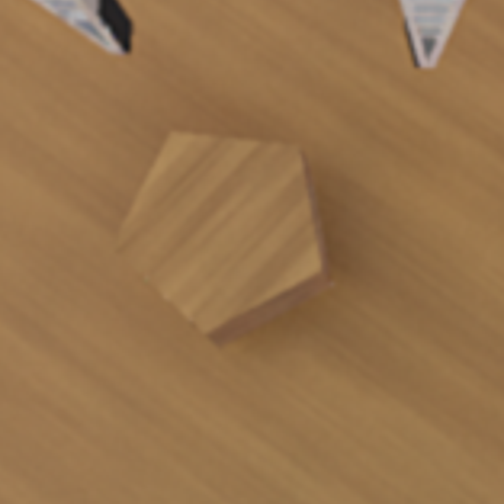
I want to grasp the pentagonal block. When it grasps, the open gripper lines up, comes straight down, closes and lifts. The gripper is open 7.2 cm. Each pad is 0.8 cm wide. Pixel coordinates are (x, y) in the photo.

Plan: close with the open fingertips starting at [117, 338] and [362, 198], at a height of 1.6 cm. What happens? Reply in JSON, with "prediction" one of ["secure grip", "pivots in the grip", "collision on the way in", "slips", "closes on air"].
{"prediction": "secure grip"}
